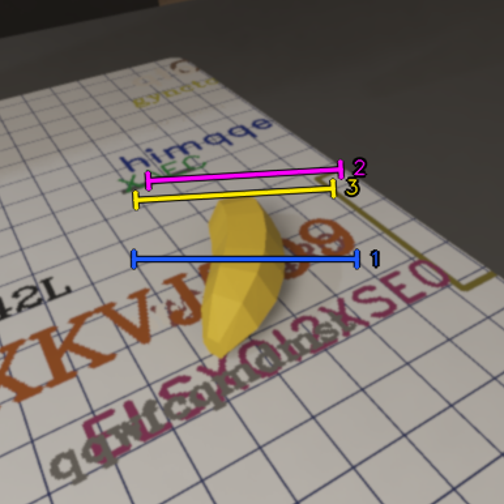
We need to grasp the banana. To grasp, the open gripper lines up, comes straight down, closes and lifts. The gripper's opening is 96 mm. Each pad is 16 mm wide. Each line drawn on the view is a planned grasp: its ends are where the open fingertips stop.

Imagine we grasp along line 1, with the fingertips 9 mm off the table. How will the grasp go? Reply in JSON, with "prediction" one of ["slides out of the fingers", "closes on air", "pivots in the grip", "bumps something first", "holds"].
{"prediction": "holds"}
